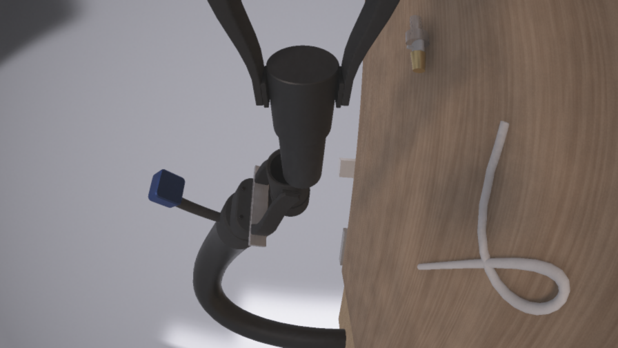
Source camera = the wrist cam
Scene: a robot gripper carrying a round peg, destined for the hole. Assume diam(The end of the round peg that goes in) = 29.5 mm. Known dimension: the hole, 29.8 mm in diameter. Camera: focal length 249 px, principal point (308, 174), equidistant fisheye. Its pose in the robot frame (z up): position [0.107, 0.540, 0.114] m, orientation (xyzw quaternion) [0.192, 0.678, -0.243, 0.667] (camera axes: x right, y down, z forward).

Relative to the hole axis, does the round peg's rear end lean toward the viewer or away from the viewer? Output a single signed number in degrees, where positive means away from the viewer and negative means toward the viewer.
+4.6
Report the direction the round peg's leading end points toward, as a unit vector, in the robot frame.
[1.00, -0.08, -0.01]
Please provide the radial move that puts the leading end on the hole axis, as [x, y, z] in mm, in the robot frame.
[-1.3, -7.3, 11.7]
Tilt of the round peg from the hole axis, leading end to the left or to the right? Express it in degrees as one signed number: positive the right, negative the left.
+0.9
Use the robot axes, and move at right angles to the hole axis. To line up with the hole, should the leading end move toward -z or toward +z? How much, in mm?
+z, 12 mm
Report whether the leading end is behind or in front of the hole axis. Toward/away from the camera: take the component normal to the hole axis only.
in front
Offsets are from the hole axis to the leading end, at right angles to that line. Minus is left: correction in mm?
-11 mm
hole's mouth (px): (288, 166)
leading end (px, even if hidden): (302, 172)
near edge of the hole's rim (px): (288, 183)
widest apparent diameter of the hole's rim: 37 px
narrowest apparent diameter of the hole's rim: 33 px
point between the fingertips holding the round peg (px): (302, 97)
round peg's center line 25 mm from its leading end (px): (302, 153)
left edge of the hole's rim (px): (269, 166)
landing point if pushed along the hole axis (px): (302, 175)
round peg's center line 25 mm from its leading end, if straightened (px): (302, 156)
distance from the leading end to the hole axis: 14 mm
